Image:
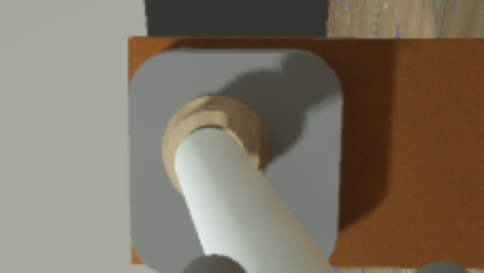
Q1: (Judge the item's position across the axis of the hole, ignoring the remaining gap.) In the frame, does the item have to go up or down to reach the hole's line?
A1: It has to go down in the frame.
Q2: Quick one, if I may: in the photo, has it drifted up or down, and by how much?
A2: Up, 1.1 mm
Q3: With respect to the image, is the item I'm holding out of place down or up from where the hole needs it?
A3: up
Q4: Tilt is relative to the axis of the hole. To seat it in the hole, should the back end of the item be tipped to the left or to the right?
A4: left
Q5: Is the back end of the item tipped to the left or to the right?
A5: right
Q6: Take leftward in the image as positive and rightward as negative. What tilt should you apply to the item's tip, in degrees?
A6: -8°
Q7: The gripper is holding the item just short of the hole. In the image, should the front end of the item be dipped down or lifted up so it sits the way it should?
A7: down
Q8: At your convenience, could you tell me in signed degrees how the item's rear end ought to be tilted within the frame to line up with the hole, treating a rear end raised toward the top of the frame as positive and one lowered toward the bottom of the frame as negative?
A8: +2°
